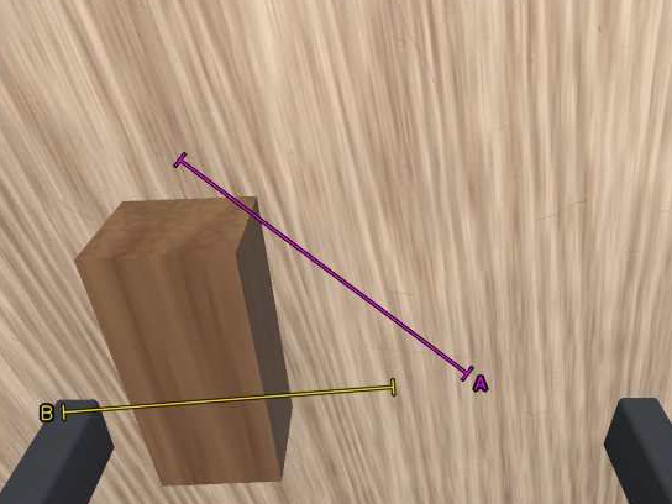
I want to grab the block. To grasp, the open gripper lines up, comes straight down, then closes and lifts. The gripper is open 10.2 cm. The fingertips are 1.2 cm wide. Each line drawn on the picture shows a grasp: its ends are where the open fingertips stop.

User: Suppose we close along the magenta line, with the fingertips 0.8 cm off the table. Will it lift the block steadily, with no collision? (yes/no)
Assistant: no
